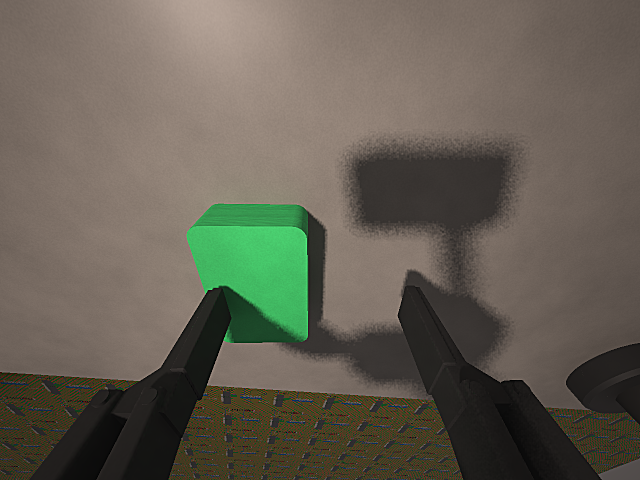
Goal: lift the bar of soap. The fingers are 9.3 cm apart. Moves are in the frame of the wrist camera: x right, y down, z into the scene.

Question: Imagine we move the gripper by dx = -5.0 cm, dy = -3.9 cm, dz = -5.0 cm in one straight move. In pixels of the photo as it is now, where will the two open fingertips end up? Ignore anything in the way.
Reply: (5, 223) and (301, 221)

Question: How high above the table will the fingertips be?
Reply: 4.8 cm

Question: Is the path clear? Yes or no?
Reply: Yes
